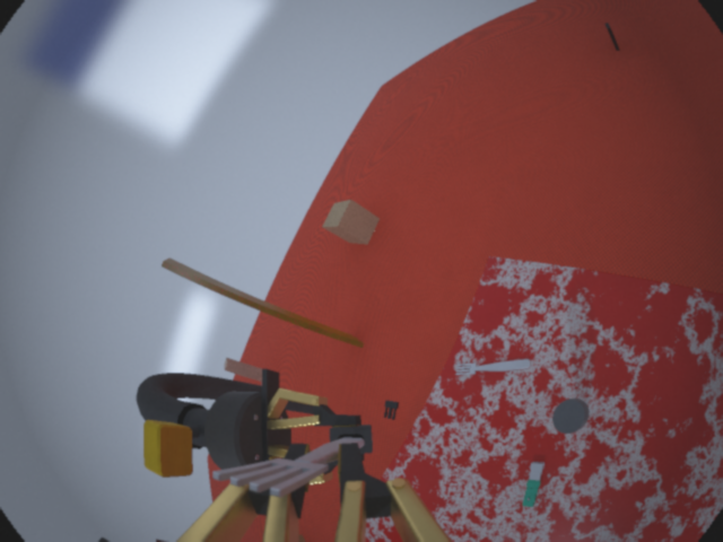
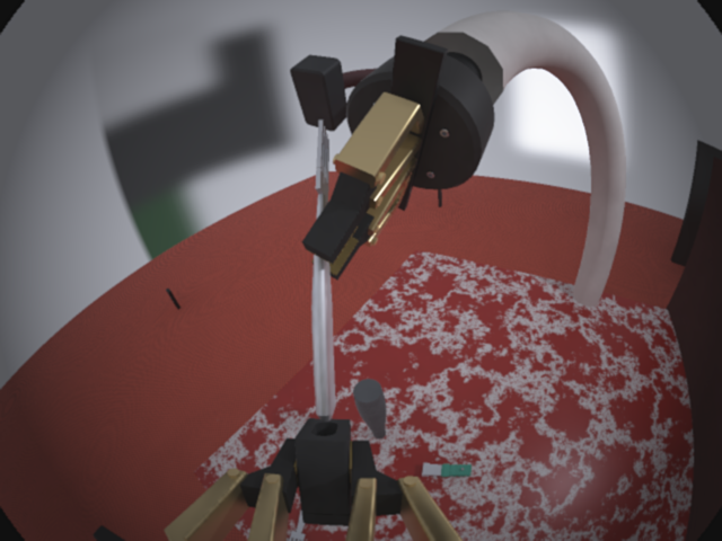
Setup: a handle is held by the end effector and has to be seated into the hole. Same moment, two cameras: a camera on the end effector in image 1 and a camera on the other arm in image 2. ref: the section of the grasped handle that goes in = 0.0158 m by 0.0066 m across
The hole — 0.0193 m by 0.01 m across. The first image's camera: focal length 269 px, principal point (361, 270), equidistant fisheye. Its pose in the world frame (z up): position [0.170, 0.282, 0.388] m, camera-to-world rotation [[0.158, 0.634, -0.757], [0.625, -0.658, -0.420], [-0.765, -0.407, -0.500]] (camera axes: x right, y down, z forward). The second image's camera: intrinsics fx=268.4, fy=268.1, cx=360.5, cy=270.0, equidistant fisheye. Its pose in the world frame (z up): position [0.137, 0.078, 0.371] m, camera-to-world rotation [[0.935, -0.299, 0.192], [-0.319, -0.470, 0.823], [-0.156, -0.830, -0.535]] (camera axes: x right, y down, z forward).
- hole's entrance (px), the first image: (350, 440)
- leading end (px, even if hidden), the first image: (353, 441)
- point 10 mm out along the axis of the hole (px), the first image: (349, 442)
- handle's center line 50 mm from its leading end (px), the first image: (335, 450)
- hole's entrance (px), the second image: (325, 428)
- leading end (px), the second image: (326, 417)
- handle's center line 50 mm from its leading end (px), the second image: (322, 302)
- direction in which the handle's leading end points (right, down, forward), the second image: [0.03, 0.99, -0.14]
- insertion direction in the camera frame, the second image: [0.02, 0.97, -0.25]
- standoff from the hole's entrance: 0.4 cm
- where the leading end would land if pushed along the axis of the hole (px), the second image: (327, 426)
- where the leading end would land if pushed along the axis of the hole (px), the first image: (354, 441)
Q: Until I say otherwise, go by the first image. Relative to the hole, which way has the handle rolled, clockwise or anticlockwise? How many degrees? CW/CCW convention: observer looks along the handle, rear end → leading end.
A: clockwise, 4°
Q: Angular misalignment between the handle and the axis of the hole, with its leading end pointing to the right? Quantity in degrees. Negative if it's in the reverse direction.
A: 6
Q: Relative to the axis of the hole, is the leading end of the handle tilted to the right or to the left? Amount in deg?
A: right, 6°
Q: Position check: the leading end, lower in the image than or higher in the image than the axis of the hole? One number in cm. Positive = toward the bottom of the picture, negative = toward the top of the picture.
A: 0.0
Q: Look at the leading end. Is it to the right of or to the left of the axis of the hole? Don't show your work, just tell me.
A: right
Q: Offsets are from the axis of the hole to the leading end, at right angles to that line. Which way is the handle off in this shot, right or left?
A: It's off to the right.
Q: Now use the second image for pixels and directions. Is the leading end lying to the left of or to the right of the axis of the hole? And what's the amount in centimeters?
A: right, 0.1 cm
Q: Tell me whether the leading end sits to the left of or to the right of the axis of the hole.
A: right
